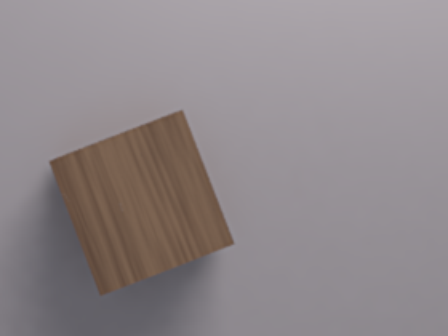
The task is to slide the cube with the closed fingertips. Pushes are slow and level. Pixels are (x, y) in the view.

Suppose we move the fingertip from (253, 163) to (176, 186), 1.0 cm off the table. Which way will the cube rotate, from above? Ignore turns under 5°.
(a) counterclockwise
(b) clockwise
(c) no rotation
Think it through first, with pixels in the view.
In the view, it goes mostly left.
The center of mass is at (140, 198).
The push's line passes through the center of mass.
Pushing left, through the center of mass, slides it with almost no turn.
Answer: c
